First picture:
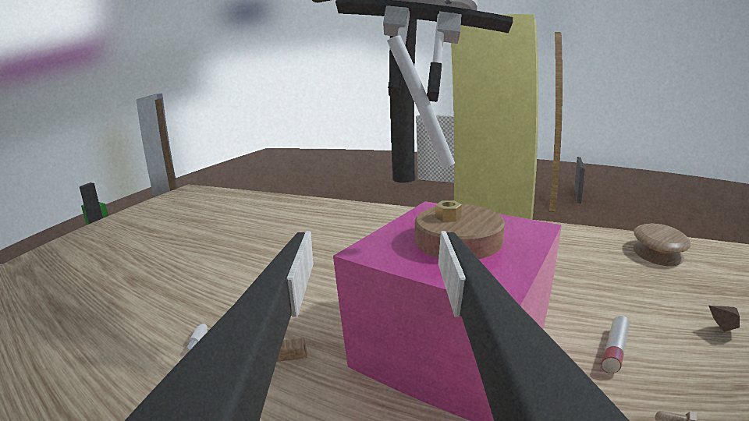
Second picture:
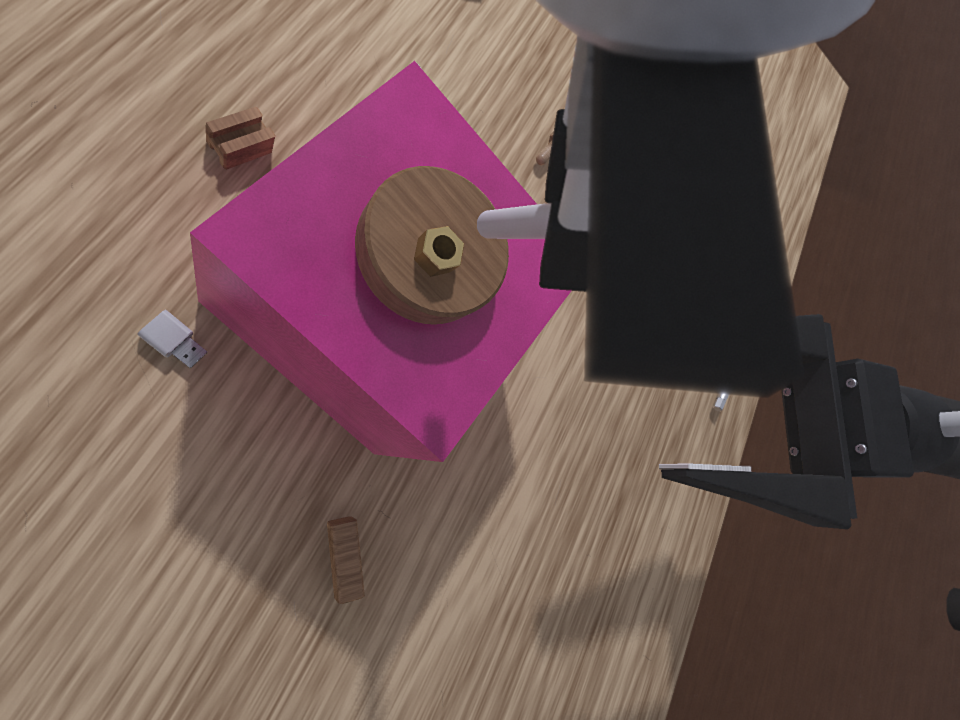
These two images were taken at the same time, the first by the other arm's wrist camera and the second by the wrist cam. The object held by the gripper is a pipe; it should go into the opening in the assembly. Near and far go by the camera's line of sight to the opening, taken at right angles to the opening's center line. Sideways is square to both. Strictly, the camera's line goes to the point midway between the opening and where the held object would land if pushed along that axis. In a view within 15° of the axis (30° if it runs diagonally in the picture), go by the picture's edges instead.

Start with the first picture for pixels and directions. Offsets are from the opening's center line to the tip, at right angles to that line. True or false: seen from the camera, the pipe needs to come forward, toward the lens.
False
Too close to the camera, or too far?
Too close.
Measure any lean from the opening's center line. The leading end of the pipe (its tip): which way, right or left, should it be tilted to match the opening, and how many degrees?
Left, 21°
